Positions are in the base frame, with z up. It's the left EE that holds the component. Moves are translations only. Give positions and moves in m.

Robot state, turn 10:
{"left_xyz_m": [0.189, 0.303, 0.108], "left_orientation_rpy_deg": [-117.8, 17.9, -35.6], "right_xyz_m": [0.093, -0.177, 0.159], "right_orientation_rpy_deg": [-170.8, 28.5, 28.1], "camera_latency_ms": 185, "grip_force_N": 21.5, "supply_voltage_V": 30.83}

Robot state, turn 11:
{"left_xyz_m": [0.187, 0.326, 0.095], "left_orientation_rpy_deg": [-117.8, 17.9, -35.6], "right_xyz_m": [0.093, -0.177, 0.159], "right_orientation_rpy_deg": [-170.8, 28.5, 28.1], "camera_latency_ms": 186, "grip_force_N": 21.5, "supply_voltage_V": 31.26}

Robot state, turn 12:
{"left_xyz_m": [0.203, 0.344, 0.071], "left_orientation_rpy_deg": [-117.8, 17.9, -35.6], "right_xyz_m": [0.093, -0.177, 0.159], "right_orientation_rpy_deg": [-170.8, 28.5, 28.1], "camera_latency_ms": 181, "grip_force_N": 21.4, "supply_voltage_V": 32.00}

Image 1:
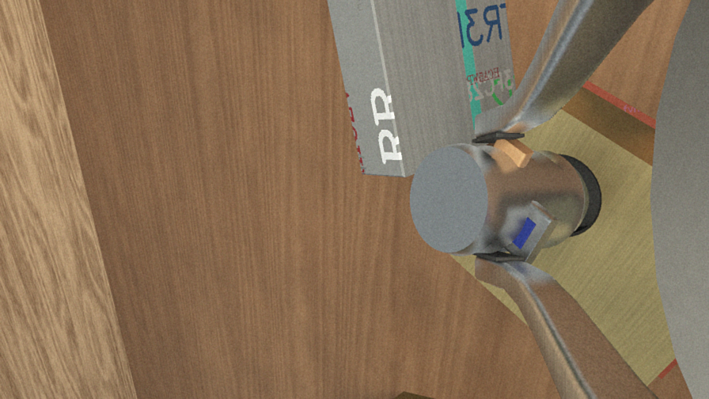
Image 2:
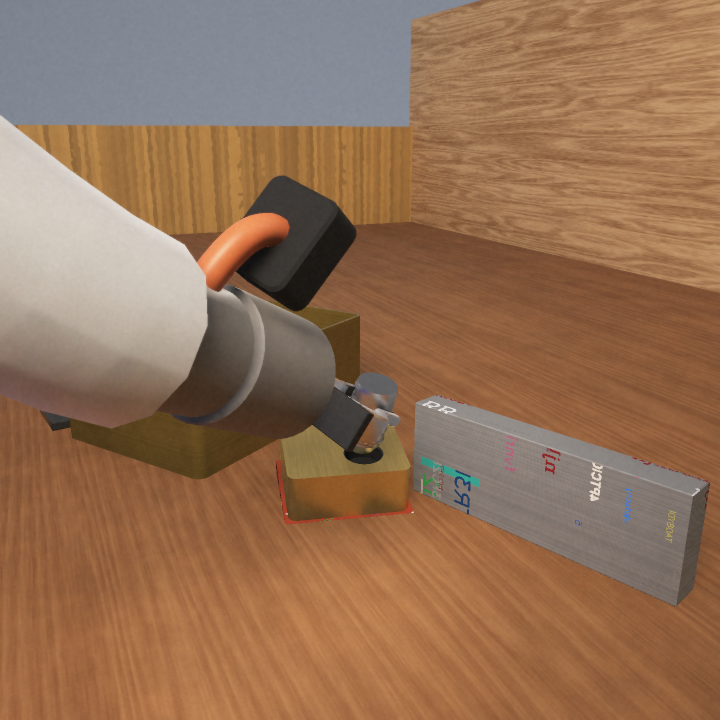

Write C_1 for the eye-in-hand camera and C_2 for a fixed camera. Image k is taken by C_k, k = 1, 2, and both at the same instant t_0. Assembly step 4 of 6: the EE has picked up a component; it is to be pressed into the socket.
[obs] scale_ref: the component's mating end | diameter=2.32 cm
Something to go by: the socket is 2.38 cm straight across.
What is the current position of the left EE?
[0.203, 0.344, 0.071]

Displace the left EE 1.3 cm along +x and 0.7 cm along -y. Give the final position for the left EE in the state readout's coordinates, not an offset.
[0.216, 0.337, 0.071]
